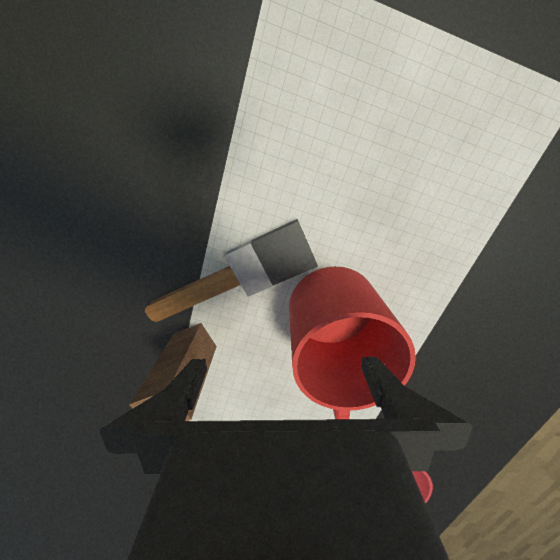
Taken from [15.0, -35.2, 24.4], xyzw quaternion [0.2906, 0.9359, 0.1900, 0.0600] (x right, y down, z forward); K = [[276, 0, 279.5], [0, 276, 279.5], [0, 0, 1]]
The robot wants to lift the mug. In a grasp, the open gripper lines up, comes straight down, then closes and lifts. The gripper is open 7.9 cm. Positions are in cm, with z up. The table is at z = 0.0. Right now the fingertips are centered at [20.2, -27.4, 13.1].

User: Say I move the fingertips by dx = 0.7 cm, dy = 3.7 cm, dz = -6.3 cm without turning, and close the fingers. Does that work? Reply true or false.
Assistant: true

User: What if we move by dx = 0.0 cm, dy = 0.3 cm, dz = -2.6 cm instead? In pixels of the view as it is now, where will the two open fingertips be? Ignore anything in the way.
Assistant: [220, 338] and [352, 336]

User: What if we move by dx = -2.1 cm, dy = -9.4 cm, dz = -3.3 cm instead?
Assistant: [131, 174] and [291, 171]

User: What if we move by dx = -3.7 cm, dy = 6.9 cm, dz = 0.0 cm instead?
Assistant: [335, 415] and [477, 413]

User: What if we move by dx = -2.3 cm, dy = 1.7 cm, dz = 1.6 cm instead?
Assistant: [259, 388] and [431, 386]

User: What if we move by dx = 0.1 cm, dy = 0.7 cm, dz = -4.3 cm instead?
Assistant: [228, 328] and [347, 326]

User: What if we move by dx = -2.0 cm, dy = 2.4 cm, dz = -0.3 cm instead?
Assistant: [265, 373] and [413, 371]

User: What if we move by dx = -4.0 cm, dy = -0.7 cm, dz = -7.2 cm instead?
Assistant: [267, 263] and [379, 261]

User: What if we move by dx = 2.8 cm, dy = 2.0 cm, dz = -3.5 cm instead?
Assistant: [207, 367] and [324, 366]
